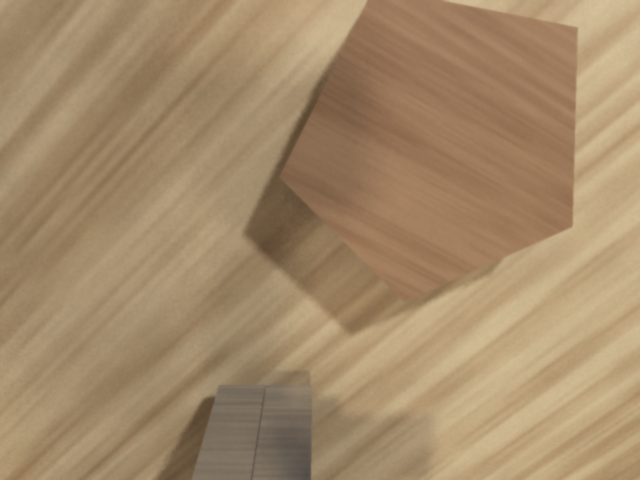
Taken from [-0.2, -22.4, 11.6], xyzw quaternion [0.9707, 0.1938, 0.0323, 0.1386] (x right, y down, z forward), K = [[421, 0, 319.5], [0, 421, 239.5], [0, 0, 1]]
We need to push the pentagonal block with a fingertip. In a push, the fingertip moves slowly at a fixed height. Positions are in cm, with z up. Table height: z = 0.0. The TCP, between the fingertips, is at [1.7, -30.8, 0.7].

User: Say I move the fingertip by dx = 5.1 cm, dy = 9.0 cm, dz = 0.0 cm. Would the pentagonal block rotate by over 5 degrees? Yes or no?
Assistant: Yes
